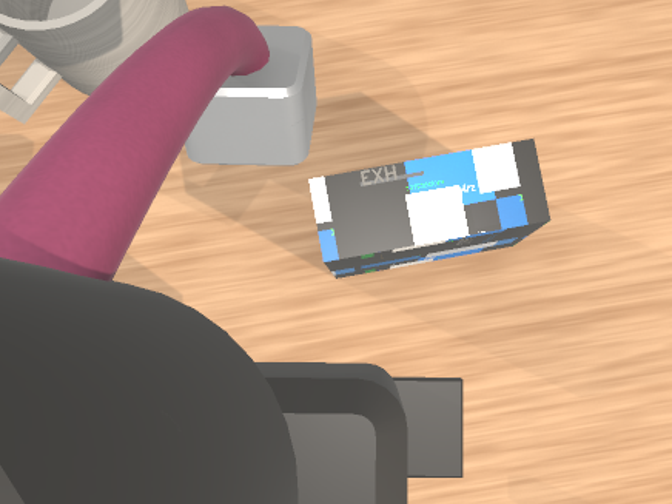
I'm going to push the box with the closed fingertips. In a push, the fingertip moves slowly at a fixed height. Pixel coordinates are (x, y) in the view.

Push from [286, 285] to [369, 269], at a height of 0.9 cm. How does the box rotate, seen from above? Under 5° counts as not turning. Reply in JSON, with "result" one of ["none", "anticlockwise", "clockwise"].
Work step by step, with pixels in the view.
In the view, it goes mostly right.
The center of mass is at [423, 216]. Projected to the push's height, it's at [419, 226].
The push's line passes below the center of mass.
Pushing right, below the center of mass, turns it counterclockwise.
Answer: {"result": "anticlockwise"}
